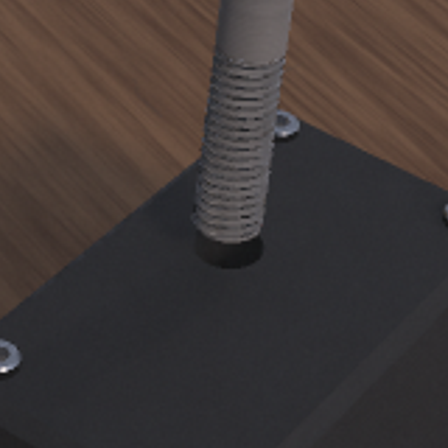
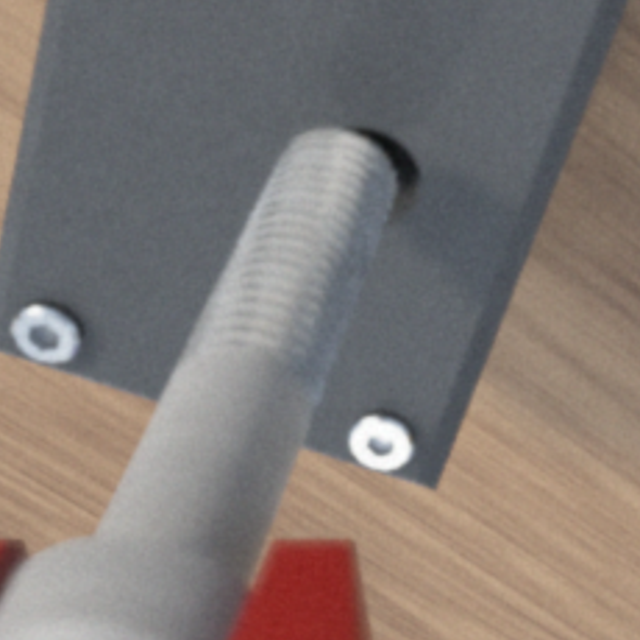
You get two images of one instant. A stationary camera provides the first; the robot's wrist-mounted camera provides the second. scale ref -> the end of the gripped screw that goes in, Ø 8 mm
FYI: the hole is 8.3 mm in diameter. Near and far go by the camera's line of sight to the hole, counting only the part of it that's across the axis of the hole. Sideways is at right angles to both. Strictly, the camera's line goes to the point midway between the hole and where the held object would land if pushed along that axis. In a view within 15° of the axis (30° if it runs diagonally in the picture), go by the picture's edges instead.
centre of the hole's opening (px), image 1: (228, 245)
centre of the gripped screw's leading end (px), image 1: (226, 224)
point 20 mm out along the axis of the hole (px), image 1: (244, 104)
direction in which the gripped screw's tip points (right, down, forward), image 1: [-0.12, 0.89, 0.45]
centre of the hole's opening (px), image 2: (364, 178)
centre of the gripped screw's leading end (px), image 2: (339, 175)
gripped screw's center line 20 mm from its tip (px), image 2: (256, 367)
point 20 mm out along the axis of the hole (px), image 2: (287, 331)
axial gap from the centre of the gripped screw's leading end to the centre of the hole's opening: 0.0056 m
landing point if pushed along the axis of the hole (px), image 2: (358, 139)
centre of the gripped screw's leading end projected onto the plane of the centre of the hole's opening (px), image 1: (222, 262)
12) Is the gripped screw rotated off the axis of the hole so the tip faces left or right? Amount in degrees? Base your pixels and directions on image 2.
3° left
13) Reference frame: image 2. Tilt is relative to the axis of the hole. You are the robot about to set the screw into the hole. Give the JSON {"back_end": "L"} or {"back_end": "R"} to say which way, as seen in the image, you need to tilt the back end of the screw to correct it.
{"back_end": "L"}
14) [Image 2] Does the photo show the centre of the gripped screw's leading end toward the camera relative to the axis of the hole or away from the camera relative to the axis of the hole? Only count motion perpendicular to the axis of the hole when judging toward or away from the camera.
toward
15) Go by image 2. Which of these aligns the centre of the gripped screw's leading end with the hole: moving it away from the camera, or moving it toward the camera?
away
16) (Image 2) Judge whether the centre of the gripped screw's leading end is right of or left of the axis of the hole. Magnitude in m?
0.0016 m left
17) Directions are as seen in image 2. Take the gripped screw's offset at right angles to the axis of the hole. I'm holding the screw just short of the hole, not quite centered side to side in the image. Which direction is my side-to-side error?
Leftward.
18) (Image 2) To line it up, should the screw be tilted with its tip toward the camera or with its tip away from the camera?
Tilt it 5° with its tip away from the camera.
